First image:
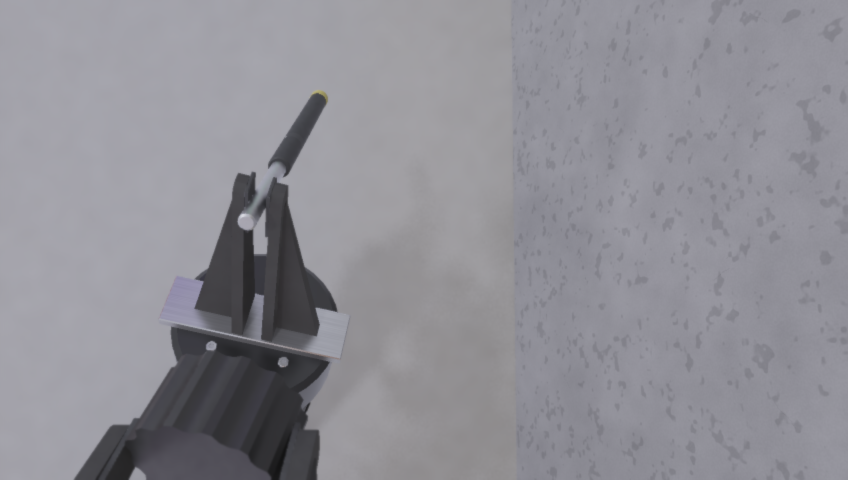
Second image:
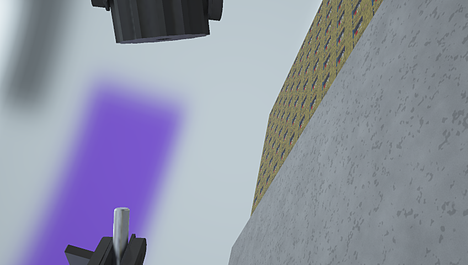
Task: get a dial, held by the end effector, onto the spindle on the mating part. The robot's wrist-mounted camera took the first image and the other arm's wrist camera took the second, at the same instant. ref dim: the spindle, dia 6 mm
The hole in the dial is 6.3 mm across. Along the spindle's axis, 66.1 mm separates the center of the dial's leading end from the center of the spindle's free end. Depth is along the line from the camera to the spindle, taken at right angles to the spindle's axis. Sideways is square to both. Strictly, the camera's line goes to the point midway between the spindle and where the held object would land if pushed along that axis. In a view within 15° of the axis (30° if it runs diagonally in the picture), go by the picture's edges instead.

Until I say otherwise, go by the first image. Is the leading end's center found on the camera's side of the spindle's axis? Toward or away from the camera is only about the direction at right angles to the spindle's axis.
No
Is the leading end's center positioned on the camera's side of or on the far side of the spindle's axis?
Far side
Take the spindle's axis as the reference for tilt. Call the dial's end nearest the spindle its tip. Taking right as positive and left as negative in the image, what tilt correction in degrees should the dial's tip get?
-4°
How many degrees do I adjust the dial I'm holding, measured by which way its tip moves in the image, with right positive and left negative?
-4°
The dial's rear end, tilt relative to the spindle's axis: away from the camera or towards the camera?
Away
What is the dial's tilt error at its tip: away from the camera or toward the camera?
The tip is off by 17° toward the camera.
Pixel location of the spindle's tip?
(246, 222)
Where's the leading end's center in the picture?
(238, 398)
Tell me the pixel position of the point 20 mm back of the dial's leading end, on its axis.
(201, 473)
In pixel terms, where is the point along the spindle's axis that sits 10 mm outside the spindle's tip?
(238, 237)
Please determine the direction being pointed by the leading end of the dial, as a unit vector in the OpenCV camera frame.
[0.20, -0.63, 0.75]
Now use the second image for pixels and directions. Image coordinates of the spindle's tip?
(122, 208)
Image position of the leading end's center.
(164, 39)
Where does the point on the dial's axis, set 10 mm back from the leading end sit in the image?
(160, 11)
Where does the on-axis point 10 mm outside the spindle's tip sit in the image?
(123, 183)
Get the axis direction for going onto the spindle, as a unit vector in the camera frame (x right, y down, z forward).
[-0.03, 1.00, -0.05]
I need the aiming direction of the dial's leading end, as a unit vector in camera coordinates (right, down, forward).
[0.10, 0.97, 0.21]
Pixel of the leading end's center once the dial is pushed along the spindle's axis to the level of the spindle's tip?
(156, 214)
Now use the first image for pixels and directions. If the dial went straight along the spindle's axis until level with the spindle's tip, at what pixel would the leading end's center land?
(291, 264)
